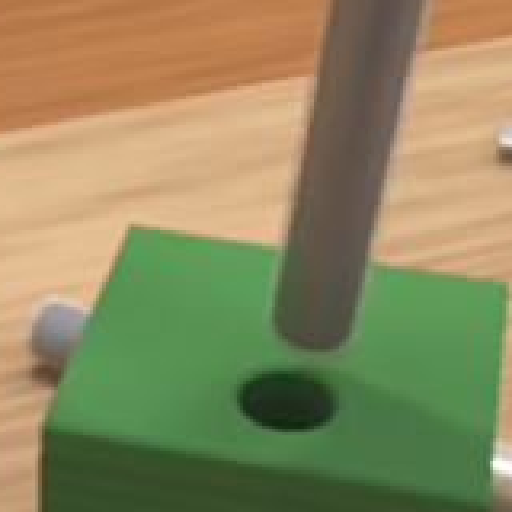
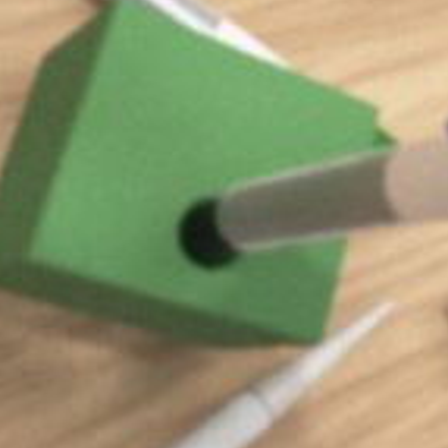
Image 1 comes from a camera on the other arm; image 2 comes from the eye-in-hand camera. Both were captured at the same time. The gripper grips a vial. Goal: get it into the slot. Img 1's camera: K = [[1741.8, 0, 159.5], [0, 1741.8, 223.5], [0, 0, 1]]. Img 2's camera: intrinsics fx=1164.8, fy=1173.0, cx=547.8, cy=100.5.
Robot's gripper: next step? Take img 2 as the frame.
Swing the vial's tail end 4° closer to the camera, pivoting on its tip. Move the vial 1.4 mm down in the image and 2.6 mm closer to the camera. Then guide it straight in.
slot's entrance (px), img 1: (287, 397)
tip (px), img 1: (309, 336)
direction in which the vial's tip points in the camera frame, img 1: [-0.12, 0.83, 0.54]
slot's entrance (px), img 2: (213, 234)
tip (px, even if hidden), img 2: (244, 216)
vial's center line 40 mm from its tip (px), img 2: (397, 187)
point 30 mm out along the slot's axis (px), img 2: (301, 212)
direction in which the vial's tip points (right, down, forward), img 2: [-0.67, 0.16, 0.73]
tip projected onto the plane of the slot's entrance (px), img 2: (227, 221)
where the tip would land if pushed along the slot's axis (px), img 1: (303, 385)
